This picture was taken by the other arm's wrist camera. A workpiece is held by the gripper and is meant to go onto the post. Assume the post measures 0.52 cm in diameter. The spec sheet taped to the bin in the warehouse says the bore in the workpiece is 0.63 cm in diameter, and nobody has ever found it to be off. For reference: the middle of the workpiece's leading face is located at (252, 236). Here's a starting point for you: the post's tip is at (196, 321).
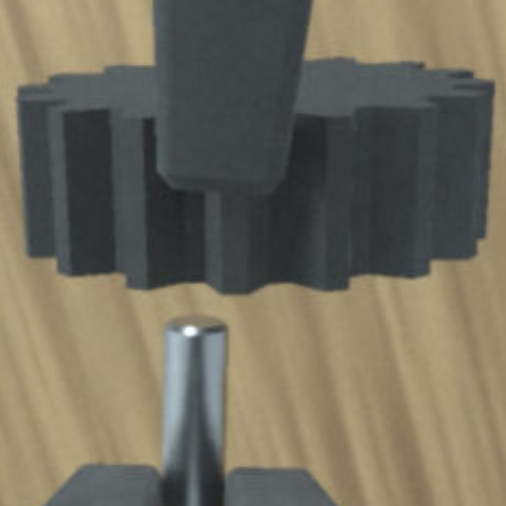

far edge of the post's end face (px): (197, 315)
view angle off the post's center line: 77°
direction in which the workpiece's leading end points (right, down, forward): [0.03, 0.92, 0.39]
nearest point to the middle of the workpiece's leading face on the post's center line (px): (198, 235)
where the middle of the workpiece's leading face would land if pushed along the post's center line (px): (249, 321)

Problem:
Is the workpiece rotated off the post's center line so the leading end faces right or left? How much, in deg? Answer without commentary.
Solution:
right, 2°

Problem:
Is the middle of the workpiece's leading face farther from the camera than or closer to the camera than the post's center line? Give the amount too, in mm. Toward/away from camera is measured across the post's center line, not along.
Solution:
farther, 0.2 mm

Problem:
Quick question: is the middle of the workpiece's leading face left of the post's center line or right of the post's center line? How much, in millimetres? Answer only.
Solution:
right, 4.2 mm

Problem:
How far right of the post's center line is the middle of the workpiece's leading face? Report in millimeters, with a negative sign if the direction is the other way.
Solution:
+4.2

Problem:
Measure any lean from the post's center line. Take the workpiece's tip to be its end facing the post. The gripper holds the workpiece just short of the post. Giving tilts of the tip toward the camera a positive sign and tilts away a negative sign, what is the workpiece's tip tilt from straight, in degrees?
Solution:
-3°
